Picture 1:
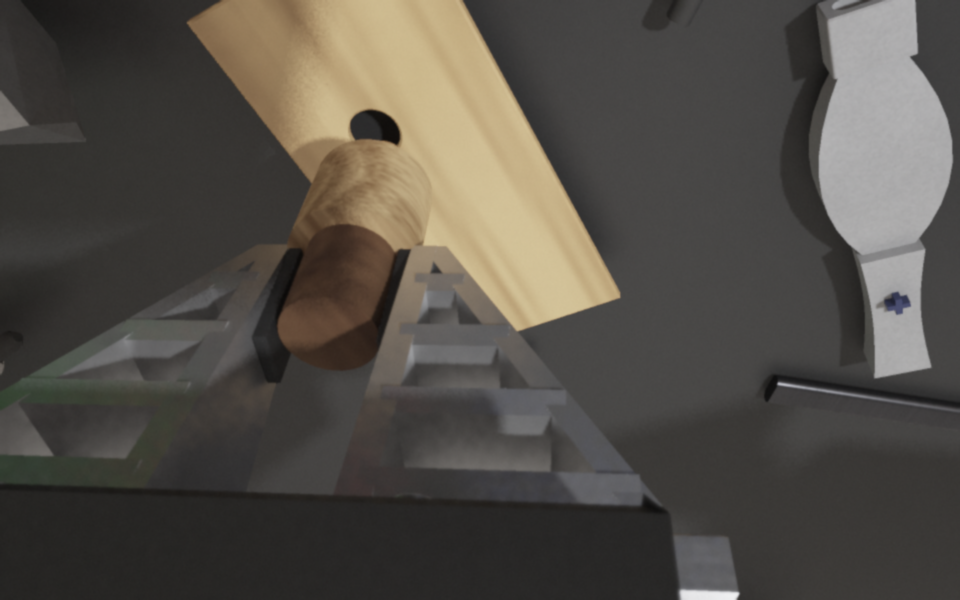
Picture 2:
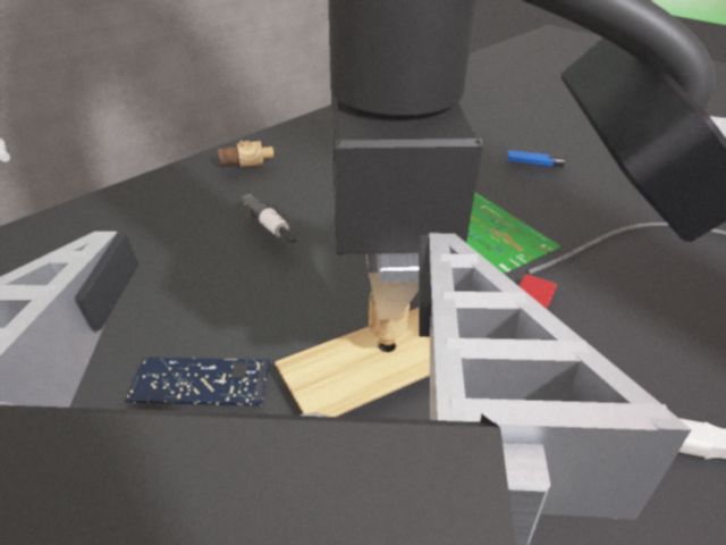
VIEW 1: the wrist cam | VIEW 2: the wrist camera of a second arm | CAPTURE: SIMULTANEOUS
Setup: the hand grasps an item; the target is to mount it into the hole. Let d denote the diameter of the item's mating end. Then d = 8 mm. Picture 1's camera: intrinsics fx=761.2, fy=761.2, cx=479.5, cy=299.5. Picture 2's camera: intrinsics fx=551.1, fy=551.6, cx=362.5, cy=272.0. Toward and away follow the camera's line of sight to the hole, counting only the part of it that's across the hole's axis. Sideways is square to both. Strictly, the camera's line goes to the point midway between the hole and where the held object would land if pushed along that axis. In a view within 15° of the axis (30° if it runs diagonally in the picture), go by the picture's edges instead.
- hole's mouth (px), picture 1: [373, 134]
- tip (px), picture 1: [383, 161]
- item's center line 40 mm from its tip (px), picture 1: [330, 330]
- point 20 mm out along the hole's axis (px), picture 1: [349, 201]
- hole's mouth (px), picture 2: [387, 345]
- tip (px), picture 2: [387, 338]
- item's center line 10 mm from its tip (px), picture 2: [388, 323]
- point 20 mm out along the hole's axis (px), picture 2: [388, 315]
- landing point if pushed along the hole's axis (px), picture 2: [386, 349]
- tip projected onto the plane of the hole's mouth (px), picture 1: [391, 137]
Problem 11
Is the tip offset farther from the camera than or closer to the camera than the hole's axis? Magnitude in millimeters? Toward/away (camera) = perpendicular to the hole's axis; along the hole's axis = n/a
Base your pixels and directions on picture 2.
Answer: closer, 3.1 mm
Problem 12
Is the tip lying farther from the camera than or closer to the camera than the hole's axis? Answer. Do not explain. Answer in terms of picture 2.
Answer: closer
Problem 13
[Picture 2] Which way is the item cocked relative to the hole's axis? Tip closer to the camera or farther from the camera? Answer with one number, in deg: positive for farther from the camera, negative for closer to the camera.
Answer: 0
